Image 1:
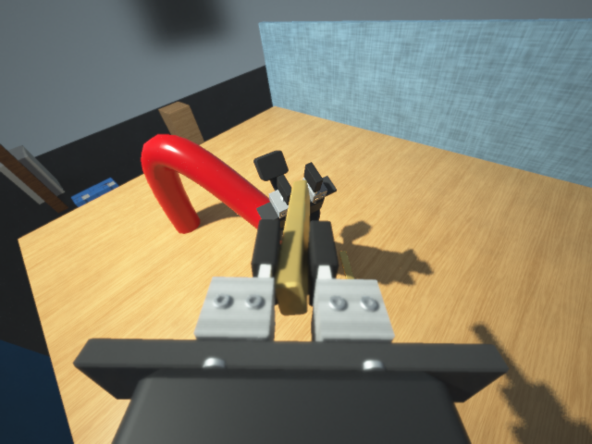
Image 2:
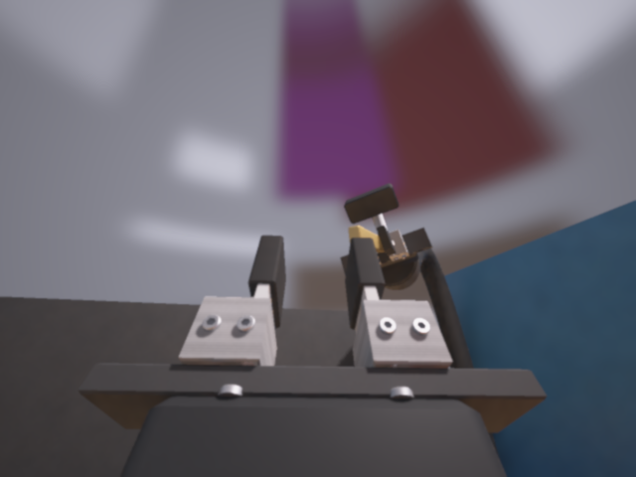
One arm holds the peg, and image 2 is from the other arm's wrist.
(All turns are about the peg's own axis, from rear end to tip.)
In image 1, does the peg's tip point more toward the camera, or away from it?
Away
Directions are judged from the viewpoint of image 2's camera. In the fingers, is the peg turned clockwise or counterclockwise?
Clockwise
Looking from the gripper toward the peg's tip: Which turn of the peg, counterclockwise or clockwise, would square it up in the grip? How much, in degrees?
Clockwise, 12.5 deg
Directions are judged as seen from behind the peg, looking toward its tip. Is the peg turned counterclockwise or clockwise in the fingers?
Counterclockwise
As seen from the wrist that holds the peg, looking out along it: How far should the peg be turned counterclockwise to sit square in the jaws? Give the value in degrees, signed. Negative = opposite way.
-12.5
